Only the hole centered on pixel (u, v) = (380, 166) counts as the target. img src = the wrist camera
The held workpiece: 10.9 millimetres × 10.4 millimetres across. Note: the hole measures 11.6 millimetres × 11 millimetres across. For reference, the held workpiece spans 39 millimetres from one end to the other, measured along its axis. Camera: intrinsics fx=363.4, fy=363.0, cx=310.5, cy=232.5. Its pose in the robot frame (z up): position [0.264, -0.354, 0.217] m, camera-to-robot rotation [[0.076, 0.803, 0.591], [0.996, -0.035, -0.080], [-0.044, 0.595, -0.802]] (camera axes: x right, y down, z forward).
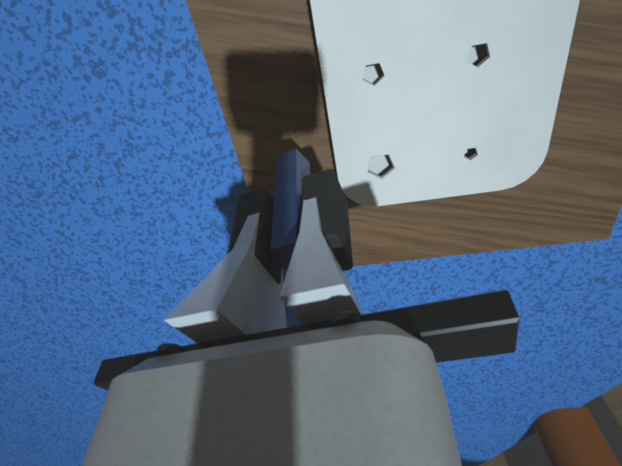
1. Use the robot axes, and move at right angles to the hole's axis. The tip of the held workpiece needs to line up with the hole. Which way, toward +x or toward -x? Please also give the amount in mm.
21 mm +x

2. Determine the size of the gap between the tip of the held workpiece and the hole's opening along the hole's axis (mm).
37

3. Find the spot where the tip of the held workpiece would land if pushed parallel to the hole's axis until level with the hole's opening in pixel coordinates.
[299, 123]

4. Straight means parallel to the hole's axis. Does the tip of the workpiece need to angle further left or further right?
Further right

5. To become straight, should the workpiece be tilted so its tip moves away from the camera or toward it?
It should be tilted so its tip moves away from the camera.

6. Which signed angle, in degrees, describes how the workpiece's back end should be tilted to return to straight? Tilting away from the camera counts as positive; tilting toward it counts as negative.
-10°

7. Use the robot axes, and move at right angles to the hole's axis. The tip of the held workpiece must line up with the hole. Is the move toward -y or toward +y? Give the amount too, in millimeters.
33 mm +y

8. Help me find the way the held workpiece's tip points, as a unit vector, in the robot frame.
[-0.18, -0.06, -0.98]

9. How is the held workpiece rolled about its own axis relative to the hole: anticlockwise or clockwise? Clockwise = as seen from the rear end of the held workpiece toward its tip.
Anticlockwise

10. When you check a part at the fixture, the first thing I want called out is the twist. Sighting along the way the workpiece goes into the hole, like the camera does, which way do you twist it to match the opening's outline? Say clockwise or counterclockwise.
clockwise

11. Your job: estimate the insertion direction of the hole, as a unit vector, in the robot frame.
[0.00, 0.00, -1.00]

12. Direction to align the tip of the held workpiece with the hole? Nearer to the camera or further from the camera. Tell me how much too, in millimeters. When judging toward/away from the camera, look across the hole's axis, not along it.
22 mm further

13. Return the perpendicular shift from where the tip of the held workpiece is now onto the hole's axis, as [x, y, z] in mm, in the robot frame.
[21.2, 33.2, 0.0]

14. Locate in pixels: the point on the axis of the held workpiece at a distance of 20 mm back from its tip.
[291, 205]

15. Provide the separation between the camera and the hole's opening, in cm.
16.2 cm

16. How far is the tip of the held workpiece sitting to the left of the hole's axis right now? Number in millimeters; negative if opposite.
33

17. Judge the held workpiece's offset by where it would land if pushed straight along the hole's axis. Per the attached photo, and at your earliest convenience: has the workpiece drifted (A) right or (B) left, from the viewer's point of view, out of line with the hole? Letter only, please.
B

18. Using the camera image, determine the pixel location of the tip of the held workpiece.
[291, 163]

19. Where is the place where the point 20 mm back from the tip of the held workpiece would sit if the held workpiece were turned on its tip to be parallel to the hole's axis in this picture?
[285, 194]
